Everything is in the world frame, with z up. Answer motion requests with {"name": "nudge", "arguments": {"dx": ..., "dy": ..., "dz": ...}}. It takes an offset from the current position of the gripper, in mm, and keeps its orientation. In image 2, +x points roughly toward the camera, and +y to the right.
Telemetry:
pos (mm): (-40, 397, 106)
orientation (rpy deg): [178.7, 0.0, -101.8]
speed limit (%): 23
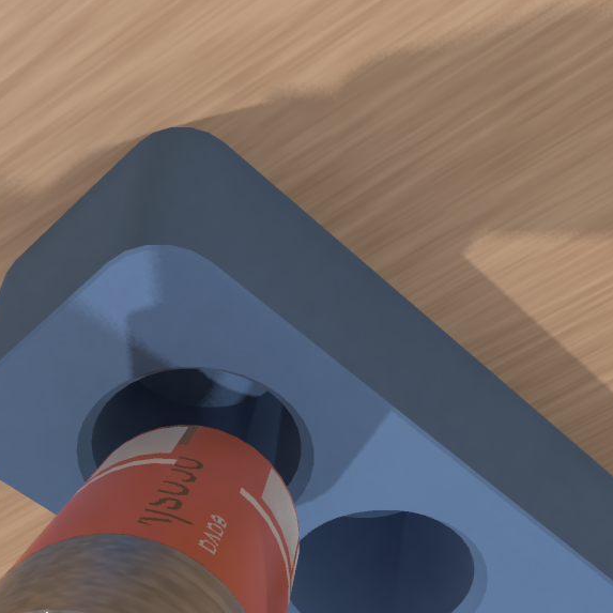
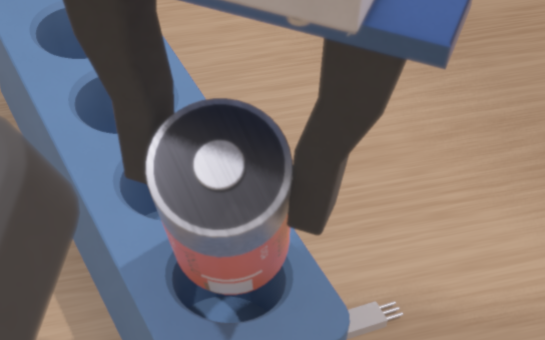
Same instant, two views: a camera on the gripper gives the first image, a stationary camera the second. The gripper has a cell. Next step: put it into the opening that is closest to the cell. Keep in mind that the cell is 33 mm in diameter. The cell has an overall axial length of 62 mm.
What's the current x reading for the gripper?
-40 mm
